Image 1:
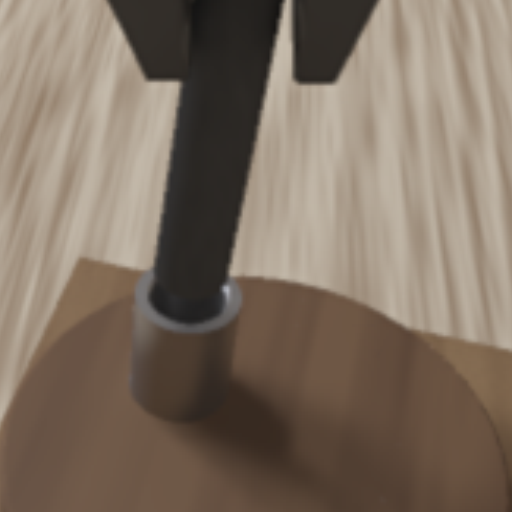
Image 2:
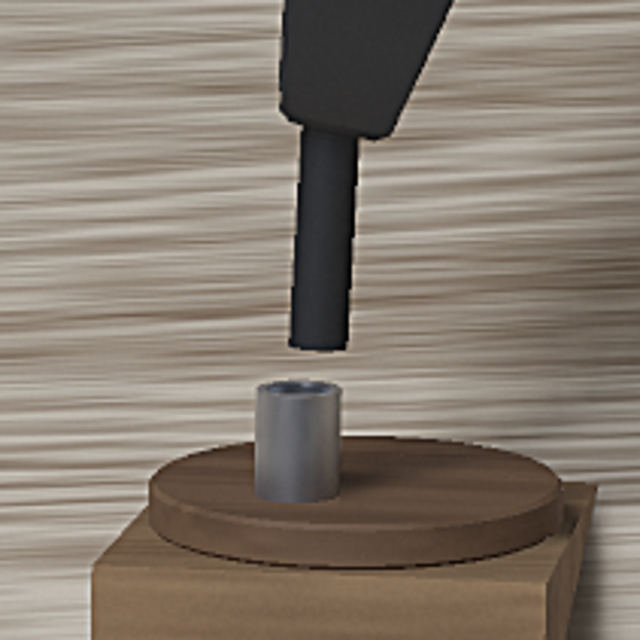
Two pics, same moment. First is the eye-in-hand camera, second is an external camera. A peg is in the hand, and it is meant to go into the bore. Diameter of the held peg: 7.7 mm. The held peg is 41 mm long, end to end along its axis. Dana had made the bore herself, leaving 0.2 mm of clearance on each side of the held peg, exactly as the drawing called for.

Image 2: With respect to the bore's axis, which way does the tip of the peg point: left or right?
Left
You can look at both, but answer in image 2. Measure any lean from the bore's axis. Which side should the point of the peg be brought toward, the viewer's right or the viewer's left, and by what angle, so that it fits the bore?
The viewer's right, 2°
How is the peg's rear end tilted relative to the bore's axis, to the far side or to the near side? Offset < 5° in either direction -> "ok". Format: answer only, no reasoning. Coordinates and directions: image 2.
ok
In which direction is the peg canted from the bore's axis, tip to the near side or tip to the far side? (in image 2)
Near side
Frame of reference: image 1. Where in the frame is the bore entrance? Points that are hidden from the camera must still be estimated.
(188, 294)
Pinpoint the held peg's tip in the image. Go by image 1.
(190, 271)
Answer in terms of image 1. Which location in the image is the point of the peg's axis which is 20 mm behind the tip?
(218, 115)
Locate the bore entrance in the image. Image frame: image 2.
(299, 388)
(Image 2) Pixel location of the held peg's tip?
(318, 346)
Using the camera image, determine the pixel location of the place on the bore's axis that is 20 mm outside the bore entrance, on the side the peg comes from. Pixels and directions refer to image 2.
(302, 234)
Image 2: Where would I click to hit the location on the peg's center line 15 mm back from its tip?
(324, 230)
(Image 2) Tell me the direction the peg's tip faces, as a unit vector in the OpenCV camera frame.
[-0.06, 1.00, -0.02]
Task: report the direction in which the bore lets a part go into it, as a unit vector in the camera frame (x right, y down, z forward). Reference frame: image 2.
[-0.02, 1.00, 0.03]
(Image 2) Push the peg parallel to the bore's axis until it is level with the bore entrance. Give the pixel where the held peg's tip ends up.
(317, 388)
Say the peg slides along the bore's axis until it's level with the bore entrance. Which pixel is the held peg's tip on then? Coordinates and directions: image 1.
(186, 310)
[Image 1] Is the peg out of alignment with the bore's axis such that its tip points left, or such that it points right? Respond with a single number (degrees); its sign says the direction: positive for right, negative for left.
-3
